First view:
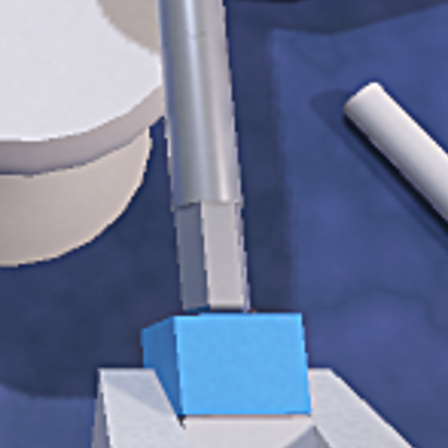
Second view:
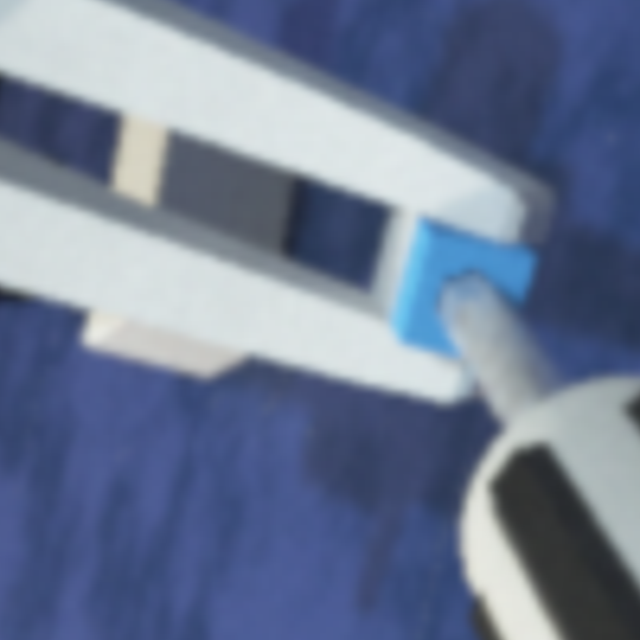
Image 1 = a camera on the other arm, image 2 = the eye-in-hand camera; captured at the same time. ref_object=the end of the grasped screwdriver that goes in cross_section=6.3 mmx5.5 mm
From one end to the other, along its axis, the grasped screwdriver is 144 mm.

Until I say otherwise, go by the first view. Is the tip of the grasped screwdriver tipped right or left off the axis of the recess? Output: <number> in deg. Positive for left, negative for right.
0
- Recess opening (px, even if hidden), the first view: x=217, y=322
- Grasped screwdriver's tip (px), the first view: x=216, y=313
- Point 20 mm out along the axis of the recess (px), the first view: x=197, y=114
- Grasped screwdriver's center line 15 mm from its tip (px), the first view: x=202, y=156
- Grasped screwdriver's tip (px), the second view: x=468, y=303
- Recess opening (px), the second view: x=467, y=301
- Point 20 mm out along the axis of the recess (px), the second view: x=502, y=351
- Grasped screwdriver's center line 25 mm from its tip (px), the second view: x=513, y=369
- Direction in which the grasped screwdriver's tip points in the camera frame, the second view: [-0.03, -0.31, 0.95]
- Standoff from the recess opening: 0.8 mm
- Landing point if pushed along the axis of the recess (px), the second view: x=467, y=301
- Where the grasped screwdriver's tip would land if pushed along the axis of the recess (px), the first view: x=217, y=322
